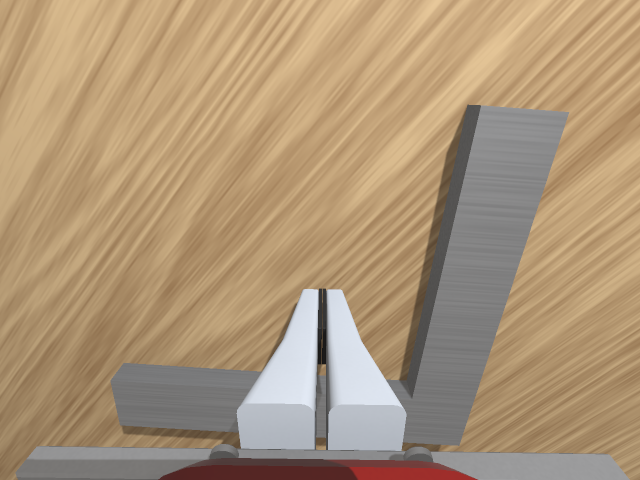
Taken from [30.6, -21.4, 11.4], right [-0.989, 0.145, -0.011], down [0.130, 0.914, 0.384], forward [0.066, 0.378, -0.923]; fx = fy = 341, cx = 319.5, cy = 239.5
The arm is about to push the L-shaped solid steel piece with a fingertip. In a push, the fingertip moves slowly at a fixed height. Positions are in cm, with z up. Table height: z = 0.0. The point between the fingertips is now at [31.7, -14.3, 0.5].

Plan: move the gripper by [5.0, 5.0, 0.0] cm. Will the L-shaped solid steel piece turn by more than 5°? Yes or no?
Yes

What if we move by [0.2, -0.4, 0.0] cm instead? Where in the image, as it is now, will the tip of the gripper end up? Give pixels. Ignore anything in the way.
[315, 295]
